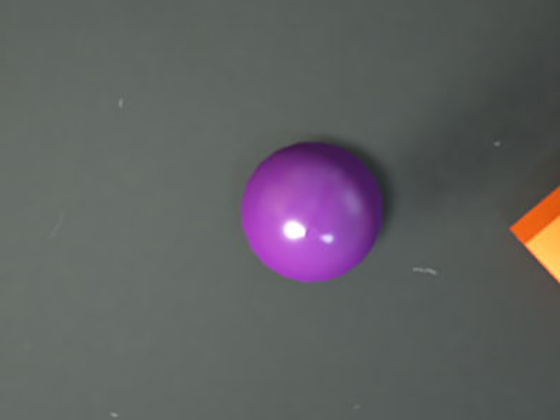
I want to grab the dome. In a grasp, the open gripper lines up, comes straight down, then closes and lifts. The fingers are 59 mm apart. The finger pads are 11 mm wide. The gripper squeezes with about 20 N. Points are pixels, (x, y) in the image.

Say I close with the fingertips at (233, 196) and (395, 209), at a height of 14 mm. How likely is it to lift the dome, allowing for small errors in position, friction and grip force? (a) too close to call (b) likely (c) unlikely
a
